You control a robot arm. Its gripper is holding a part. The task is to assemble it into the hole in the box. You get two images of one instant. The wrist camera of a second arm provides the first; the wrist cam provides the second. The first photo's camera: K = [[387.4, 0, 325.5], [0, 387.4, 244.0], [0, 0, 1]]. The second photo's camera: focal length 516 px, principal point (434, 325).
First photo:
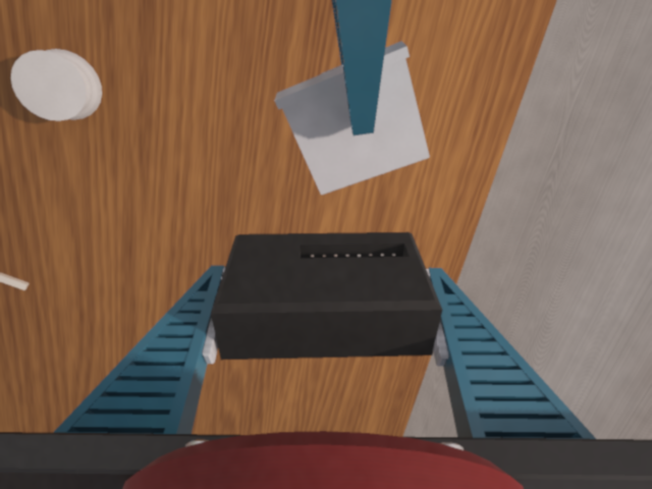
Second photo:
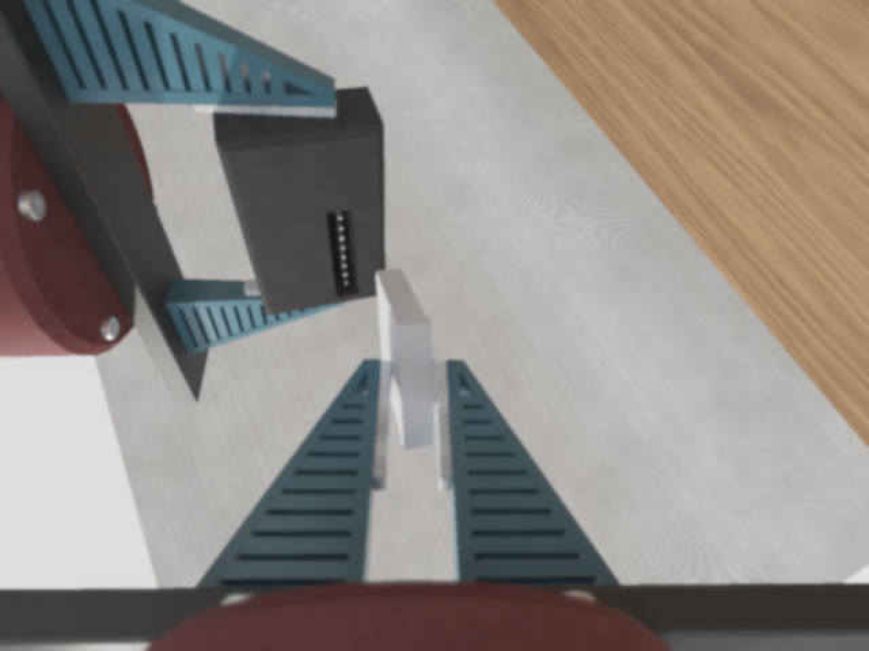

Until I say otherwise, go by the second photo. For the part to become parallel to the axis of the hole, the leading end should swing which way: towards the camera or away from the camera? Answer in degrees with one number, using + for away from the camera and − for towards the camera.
-22
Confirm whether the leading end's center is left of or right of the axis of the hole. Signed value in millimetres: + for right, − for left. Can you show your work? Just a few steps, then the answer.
Leading end at (391, 323), hole at (344, 257)
Gap along the axis ≈ 18.5 mm
Pushed straight in, it lands at (372, 266)
Its miss has a component of 24.7 px right
Scale that way ≈ 4.2 px/mm
Offset = 24.7 / 4.2 = 5.9 mm
Answer: +5.9
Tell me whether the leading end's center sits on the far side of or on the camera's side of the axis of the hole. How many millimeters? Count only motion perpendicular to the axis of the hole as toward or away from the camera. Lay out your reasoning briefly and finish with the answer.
The second photo: leading end at (391, 323), hole at (344, 257)
The first photo: leading end at (372, 172), hole at (353, 250)
Let g be the gap along the axis, d the offset away from the second photo's camera, and s the offset to the right in the second photo
s ≈ 5.9 mm
In the second photo it looks 16.9 mm out along the axis: 0.71 g + 0.71 d - 0.02 s = 16.9
In the first photo it looks 3.8 mm across the axis (right is positive): 0.96 d - 0.27 s = 3.8
Solving: g = 18.4 mm, d = 5.6 mm
Answer: 5.6 mm to the far side
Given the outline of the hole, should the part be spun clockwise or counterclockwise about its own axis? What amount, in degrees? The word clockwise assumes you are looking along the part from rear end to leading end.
2° counterclockwise
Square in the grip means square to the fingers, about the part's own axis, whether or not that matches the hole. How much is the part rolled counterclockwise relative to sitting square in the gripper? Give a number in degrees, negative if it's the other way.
+2
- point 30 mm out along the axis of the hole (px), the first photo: (359, 134)
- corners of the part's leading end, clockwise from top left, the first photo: (321, 185), (424, 148), (429, 158), (321, 195)
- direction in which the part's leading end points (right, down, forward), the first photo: [0.36, 0.75, 0.56]
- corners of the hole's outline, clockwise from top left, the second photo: (326, 213), (354, 209), (359, 293), (336, 297)
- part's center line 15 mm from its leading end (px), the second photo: (405, 361)
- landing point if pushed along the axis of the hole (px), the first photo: (368, 236)
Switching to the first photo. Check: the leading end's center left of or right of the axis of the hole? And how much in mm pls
3.6 mm right
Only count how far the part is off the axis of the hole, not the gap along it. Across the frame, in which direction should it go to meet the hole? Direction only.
left
